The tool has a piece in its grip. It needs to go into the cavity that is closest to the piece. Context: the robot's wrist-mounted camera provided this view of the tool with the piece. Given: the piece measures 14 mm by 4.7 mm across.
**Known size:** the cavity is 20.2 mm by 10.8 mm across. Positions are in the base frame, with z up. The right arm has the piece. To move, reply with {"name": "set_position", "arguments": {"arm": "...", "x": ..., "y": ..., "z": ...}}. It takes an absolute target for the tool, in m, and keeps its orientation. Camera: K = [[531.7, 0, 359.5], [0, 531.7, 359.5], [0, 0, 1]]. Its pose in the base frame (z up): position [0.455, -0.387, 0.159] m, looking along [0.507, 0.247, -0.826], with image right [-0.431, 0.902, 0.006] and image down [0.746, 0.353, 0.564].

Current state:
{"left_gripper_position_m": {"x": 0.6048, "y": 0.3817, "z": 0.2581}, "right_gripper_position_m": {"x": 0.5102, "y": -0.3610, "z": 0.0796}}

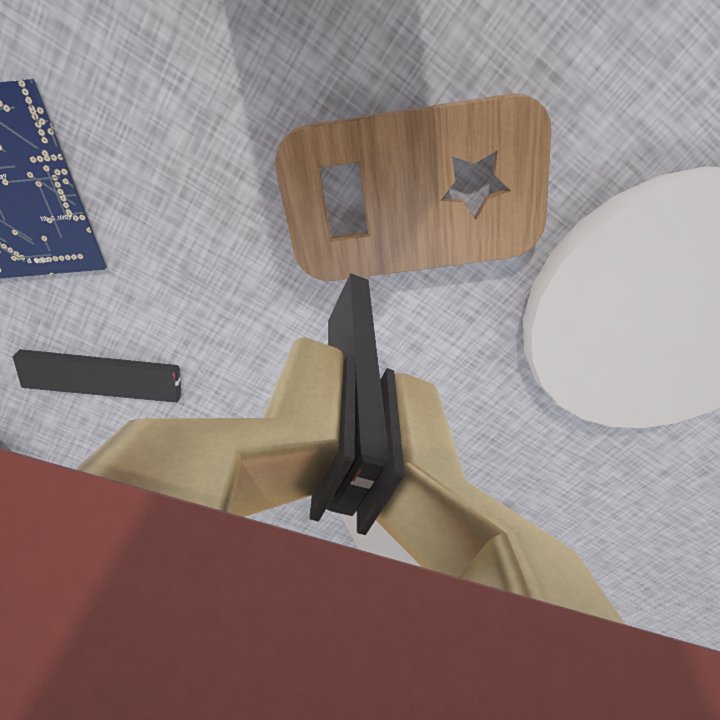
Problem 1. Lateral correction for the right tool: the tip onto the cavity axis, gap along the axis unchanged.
{"name": "set_position", "arguments": {"arm": "right", "x": 0.4998, "y": -0.3673, "z": 0.0796}}
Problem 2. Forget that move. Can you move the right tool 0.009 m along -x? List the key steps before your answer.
Now at {"x": 0.5102, "y": -0.3610, "z": 0.0796}
Move by {"x": -0.0090, "y": 0.0000, "z": 0.0000}
x: 0.5102 - 0.0090 = 0.5012
y: -0.3610 + 0.0000 = -0.3610
z: 0.0796 + 0.0000 = 0.0796
Answer: {"name": "set_position", "arguments": {"arm": "right", "x": 0.5012, "y": -0.3610, "z": 0.0796}}
